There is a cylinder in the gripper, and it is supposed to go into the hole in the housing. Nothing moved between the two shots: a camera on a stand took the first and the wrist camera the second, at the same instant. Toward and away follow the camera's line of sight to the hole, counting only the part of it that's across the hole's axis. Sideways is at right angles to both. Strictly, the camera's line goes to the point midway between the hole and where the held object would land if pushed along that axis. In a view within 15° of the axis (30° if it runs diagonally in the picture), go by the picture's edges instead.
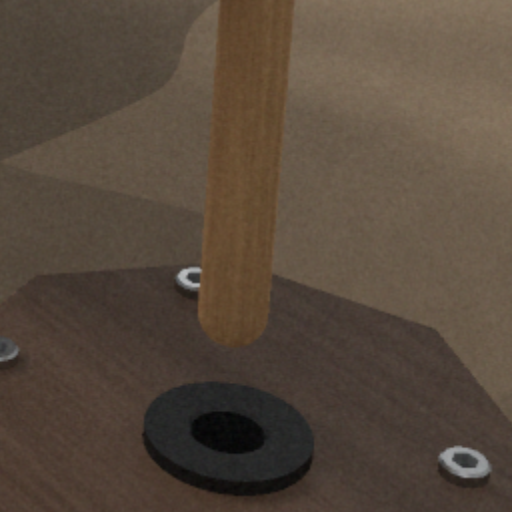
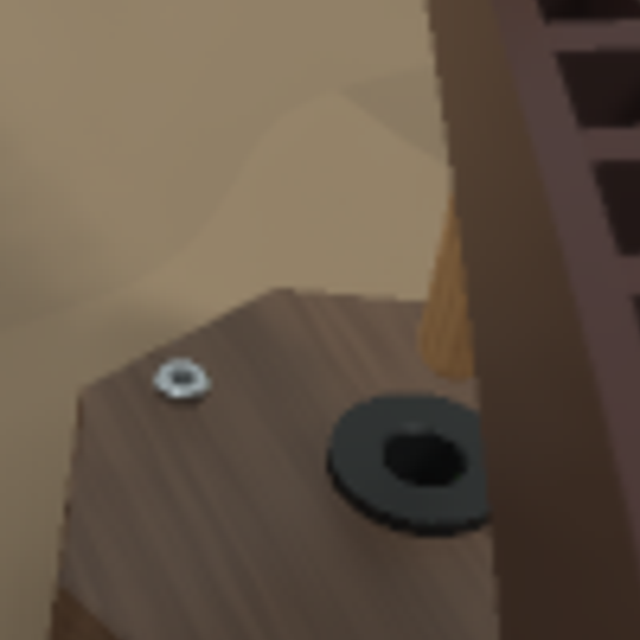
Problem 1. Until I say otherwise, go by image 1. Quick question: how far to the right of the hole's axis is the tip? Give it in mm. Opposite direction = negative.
-0.5

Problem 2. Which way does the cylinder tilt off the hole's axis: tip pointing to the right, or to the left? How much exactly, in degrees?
right, 1°

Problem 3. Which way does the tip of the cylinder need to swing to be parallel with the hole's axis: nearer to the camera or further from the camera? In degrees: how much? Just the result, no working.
0°

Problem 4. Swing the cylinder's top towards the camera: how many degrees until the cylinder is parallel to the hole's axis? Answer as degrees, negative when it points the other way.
0
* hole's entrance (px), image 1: (228, 429)
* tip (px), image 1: (230, 341)
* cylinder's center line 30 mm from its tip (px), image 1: (252, 63)
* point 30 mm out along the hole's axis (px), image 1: (252, 161)
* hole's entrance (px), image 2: (424, 455)
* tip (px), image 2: (450, 370)
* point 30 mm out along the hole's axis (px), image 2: (491, 164)
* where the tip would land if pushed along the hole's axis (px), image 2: (428, 460)
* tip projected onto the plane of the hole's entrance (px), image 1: (223, 426)
